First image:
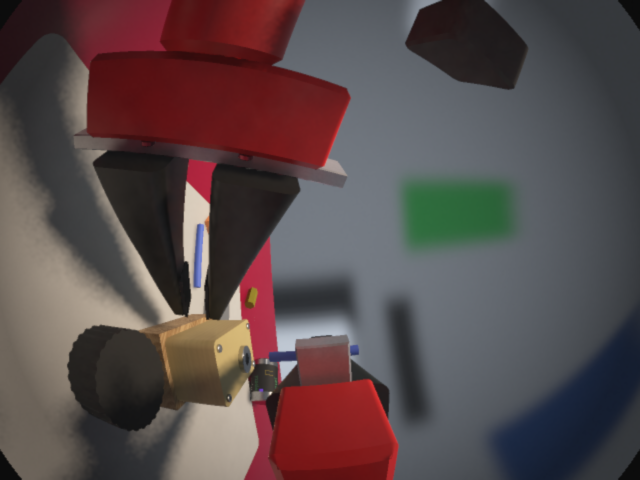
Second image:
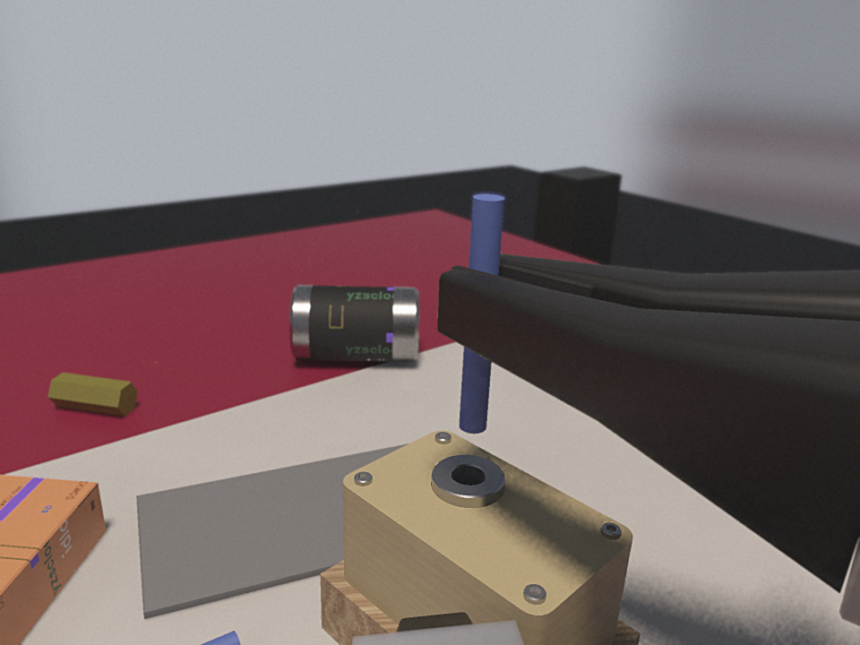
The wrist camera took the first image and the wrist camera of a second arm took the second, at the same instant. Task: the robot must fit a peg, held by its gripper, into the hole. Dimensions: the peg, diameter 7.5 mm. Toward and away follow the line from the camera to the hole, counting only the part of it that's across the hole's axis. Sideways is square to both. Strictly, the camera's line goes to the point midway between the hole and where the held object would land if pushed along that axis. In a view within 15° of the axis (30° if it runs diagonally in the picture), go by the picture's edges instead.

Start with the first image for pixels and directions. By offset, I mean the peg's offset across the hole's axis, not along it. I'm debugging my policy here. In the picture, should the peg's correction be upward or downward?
Downward

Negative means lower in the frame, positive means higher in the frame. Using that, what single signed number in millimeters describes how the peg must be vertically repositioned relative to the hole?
-1 mm

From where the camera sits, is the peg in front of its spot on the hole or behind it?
in front

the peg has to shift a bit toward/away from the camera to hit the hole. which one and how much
away, 3 mm
